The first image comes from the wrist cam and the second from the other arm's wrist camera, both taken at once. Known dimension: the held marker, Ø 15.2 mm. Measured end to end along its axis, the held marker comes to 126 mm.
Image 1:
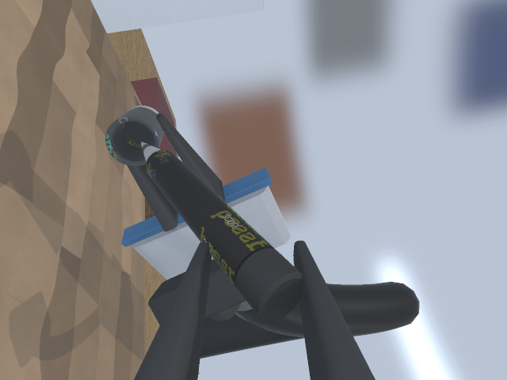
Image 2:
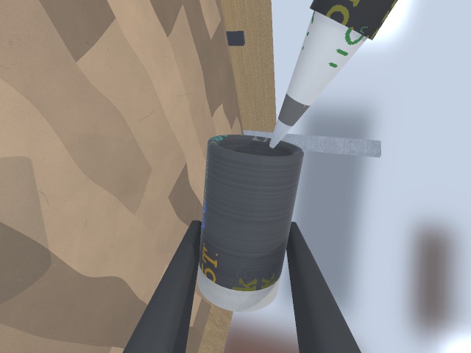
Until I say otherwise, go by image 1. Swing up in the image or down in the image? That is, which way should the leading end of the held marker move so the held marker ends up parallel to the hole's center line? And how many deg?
7° down

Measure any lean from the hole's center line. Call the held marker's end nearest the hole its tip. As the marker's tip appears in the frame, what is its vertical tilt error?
Tip tilted up

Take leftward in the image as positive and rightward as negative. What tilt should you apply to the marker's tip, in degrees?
-22°
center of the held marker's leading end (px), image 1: (142, 143)
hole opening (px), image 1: (132, 142)
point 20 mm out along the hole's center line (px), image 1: (125, 151)
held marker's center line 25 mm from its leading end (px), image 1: (156, 159)
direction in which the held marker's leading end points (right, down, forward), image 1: [-0.55, -0.42, 0.72]
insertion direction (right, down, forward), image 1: [-0.20, -0.38, 0.91]
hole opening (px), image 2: (255, 144)
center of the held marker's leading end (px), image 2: (271, 146)
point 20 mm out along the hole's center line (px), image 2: (265, 71)
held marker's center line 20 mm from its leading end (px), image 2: (309, 79)
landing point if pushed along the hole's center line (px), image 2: (271, 148)
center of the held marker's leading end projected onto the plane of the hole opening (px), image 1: (142, 143)
